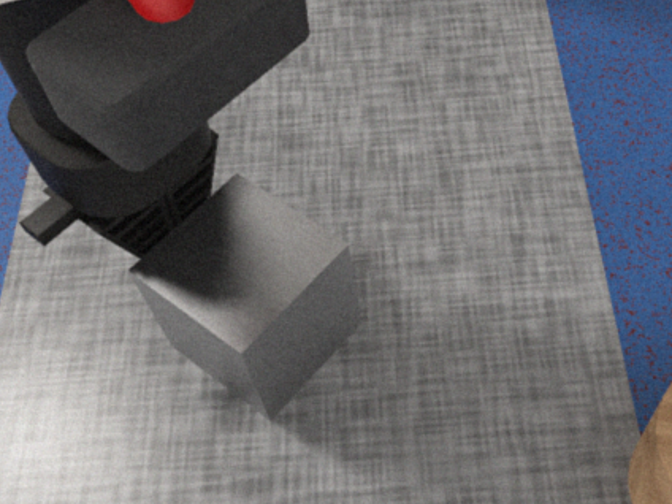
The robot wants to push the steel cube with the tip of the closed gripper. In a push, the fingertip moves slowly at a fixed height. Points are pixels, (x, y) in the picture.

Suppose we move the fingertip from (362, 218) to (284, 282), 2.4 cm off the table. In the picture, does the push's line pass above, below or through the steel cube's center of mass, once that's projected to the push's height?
Through it

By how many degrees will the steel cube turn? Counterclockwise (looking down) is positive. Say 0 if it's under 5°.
0
